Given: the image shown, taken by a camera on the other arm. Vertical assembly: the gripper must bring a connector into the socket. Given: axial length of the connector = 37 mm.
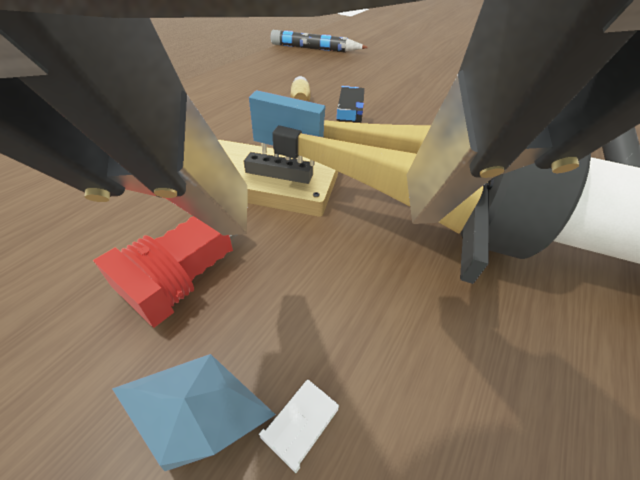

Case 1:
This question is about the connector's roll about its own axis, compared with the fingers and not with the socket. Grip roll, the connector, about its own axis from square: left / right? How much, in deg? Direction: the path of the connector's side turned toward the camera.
0.0°

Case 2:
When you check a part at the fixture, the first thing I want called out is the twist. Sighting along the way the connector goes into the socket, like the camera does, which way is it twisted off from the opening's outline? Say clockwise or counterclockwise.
clockwise

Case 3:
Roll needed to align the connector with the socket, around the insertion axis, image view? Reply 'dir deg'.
ccw 4.5

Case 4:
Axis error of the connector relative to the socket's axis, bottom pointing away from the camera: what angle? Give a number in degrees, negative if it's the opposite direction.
4.3

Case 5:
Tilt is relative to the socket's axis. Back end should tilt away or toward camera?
away

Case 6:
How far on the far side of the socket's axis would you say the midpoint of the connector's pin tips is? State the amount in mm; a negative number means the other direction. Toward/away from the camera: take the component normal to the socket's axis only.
-3.2

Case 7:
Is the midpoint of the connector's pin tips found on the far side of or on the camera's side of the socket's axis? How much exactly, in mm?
camera's side, 3.2 mm

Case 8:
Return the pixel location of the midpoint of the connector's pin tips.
(288, 158)

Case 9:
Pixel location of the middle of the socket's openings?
(278, 160)

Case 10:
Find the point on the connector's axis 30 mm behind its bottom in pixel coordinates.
(287, 113)

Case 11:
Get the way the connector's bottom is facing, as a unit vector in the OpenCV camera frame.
[-0.05, 0.65, 0.76]

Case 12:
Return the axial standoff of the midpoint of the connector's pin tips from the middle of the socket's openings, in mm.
3.6 mm

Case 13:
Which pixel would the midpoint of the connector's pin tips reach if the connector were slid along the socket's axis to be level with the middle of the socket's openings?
(288, 163)
